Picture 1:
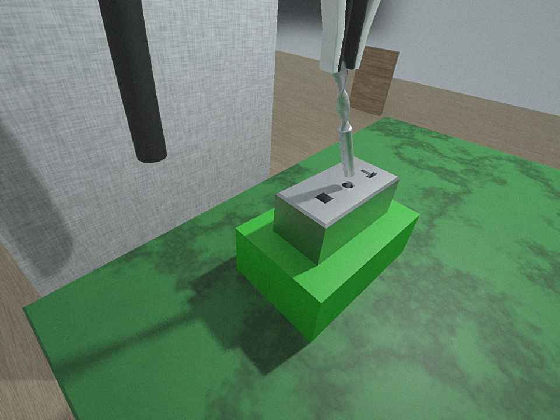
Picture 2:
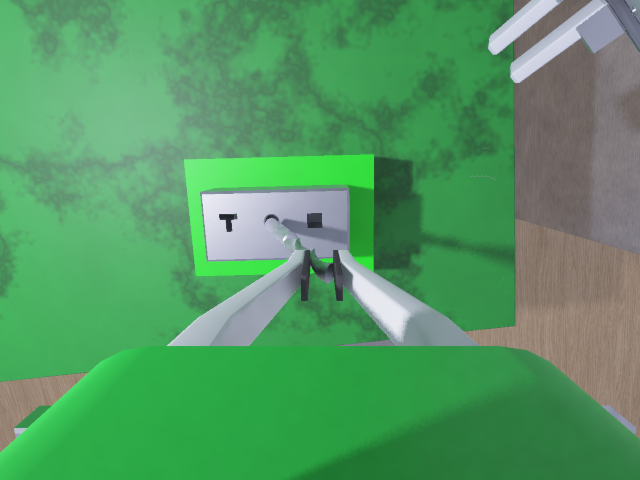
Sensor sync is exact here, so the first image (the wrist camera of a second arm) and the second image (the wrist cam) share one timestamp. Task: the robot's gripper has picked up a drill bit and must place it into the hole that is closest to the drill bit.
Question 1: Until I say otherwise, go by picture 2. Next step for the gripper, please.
Swing the drill bit's tail end 22° left and 3° up in the image, pivoting on its leading end. Move the drill bit 1.0 mm left. Then guide it straight in.
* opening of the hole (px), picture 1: (347, 184)
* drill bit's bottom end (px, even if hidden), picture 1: (349, 174)
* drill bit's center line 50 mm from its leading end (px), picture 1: (344, 121)
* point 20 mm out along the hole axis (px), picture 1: (352, 163)
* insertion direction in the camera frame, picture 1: [-0.07, 0.80, 0.60]
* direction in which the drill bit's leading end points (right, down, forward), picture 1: [0.24, 0.63, 0.74]
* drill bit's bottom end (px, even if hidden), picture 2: (271, 224)
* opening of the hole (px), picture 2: (271, 221)
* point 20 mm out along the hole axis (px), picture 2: (267, 226)
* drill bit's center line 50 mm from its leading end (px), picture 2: (293, 243)
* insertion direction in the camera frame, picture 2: [0.00, -0.21, 0.98]
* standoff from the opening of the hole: 10.0 mm
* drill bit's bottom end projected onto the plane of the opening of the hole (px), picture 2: (273, 222)
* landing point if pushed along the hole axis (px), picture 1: (346, 184)

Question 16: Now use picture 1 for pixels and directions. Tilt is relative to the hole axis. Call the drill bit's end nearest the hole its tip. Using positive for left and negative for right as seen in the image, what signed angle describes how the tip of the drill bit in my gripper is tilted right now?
-13°

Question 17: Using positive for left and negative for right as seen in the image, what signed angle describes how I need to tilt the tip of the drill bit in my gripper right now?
13°
